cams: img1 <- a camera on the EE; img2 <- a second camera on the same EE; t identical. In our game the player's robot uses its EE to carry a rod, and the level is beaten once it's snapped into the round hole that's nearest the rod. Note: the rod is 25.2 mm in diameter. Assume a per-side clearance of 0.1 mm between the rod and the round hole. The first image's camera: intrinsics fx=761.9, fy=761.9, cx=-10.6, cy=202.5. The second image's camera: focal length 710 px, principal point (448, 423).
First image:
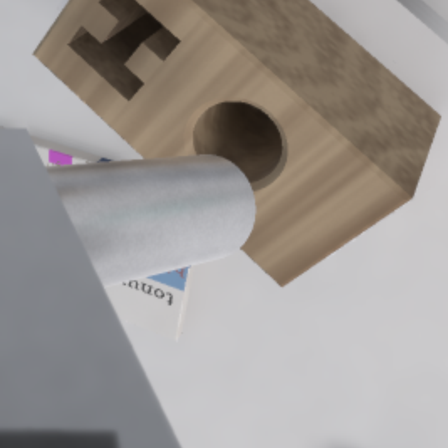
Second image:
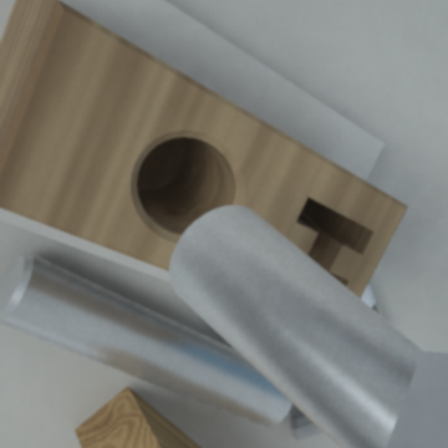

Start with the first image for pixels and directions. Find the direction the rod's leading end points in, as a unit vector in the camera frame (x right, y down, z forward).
[0.73, -0.08, 0.67]

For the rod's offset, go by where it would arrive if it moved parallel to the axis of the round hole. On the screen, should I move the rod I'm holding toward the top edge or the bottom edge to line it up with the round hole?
bottom

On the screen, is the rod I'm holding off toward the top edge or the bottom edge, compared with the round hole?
top

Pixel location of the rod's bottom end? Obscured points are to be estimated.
(210, 206)

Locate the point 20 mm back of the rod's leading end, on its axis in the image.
(162, 214)

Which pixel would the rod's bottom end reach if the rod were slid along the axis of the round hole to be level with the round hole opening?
(258, 142)

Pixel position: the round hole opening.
(233, 146)

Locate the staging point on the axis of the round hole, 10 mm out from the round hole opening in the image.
(222, 160)

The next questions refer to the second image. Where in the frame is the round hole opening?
(190, 189)

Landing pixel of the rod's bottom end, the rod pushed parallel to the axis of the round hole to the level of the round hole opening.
(166, 203)

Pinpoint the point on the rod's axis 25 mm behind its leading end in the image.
(287, 315)

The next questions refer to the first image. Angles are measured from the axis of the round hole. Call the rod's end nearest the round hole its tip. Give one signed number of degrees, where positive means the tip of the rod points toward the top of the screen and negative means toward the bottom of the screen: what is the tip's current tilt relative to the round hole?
-17.0

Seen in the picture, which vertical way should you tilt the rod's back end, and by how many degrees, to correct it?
Down, 17.0°

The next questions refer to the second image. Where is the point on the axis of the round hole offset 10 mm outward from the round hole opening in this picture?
(202, 200)

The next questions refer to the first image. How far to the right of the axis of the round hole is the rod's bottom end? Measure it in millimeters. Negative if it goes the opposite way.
6.4

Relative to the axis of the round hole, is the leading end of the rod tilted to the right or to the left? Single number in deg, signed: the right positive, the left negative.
16.3

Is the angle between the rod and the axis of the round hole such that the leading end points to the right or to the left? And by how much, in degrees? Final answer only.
16.3° right

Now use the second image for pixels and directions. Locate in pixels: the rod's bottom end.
(214, 252)

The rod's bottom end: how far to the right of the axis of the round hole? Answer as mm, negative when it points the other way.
-6.6

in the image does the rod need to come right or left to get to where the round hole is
right
